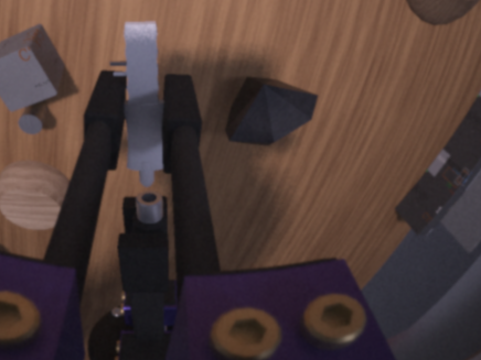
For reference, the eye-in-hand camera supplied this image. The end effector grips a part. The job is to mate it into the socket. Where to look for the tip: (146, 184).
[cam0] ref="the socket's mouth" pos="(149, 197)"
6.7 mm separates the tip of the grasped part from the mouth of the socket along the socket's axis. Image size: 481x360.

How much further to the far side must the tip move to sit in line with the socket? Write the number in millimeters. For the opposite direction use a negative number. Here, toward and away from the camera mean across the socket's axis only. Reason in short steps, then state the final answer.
Tip at (146, 184), socket at (149, 197)
Gap along the axis ≈ 6.7 mm
Pushed straight in, it lands at (147, 201)
Its miss has a component of 3.6 px to the near side
Scale that way ≈ 2.19 px/mm
Offset = 3.6 / 2.19 = 1.6 mm
Answer: 1.6
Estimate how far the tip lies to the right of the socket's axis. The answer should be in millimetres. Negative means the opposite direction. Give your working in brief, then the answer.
Tip at (146, 184), socket at (149, 197)
Gap along the axis ≈ 6.7 mm
Pushed straight in, it lands at (147, 201)
Its miss has a component of 1.6 px left
Scale that way ≈ 3.53 px/mm
Offset = 1.6 / 3.53 = 0.5 mm
Answer: -0.5
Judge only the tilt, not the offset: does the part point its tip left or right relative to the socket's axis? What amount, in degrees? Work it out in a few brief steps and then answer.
Tip at (146, 184)
30 mm back along its center line: (143, 91)
If it were straight, that would be at (142, 89)
The difference has a component of 0.3 px right
At about 4.17 px/mm, that's 0.3 / 4.17 = 0.1 mm
Its rear end leans asin(0.1 / 30) = 0° that way
Answer: 0°
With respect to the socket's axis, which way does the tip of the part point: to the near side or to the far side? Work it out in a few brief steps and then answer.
If it were straight, the part would be seen about 51° from end-on
It's seen about 48° from end-on
Its rear end leans 51 - 48 = 3° to the near side, so its tip points to the far side
Answer: Far side
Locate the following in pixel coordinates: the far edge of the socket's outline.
(148, 192)
